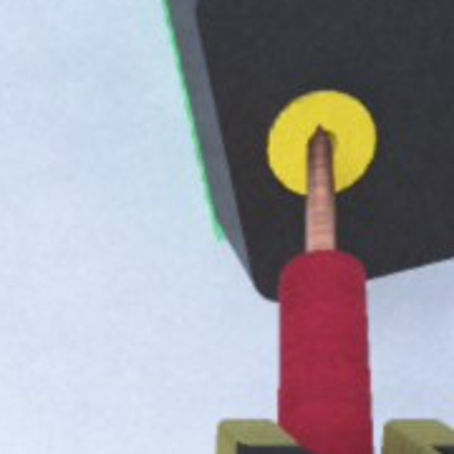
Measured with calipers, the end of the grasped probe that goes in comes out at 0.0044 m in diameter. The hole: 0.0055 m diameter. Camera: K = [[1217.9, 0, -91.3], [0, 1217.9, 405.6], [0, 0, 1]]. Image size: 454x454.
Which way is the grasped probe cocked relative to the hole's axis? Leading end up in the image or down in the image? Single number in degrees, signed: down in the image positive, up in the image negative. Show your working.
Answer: Leading end at [319, 125]
50 mm back along its center line: [323, 348]
If it were straight, that would be at [406, 197]
The difference has a component of 167.1 px down in the image
At about 7.14 px/mm, that's 167.1 / 7.14 = 23.4 mm
Its back end leans asin(23.4 / 50) = 28° that way, so its leading end points up in the image
Final answer: -28
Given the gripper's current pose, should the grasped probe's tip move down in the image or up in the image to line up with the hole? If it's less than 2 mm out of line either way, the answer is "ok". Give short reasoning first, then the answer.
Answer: Leading end at [319, 125], hole at [322, 145]
Gap along the axis ≈ 13.0 mm
Pushed straight in, it lands at [302, 111]
Its miss has a component of 33.3 px up in the image
Scale that way ≈ 5.72 px/mm
Offset = 33.3 / 5.72 = 5.8 mm
Final answer: down
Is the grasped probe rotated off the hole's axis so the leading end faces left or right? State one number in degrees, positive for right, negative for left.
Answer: 7
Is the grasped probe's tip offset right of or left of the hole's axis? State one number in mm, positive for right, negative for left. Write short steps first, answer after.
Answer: Leading end at [319, 125], hole at [322, 145]
Gap along the axis ≈ 13.0 mm
Pushed straight in, it lands at [302, 111]
Its miss has a component of 24.0 px left
Scale that way ≈ 5.75 px/mm
Offset = 24.0 / 5.75 = 4.2 mm
Final answer: -4.2
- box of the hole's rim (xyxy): [306, 129, 338, 160]
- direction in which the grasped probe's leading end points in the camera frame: [0.19, -0.77, 0.60]
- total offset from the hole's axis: 7.2 mm
